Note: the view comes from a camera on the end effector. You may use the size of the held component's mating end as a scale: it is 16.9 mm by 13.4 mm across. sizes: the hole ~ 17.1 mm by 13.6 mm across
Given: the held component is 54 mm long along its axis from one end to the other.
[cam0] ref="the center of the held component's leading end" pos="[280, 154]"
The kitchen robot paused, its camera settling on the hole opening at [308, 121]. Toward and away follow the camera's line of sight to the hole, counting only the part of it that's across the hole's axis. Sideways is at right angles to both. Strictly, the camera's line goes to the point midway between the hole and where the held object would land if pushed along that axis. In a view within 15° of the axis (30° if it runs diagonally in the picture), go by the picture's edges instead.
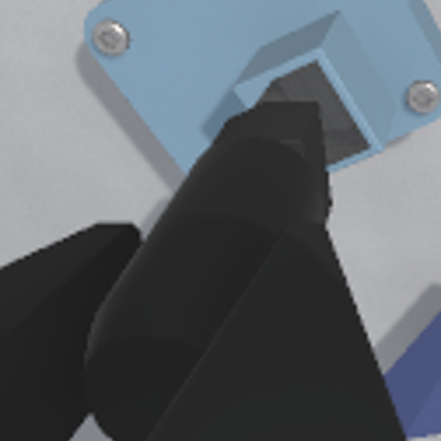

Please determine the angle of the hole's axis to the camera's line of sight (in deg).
29

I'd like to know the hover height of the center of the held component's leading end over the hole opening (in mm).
14.4

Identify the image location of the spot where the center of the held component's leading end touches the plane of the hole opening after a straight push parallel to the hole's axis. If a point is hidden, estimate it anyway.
[301, 112]

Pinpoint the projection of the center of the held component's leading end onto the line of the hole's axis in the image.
[288, 163]

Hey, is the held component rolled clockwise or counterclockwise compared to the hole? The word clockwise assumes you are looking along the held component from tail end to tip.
clockwise

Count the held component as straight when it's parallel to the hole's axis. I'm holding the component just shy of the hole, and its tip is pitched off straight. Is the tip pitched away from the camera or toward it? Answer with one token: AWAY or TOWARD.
AWAY

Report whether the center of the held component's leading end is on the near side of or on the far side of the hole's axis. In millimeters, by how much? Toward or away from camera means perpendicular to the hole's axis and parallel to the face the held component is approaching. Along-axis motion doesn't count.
0.8 mm to the near side

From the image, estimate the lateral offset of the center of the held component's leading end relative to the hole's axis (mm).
1.8
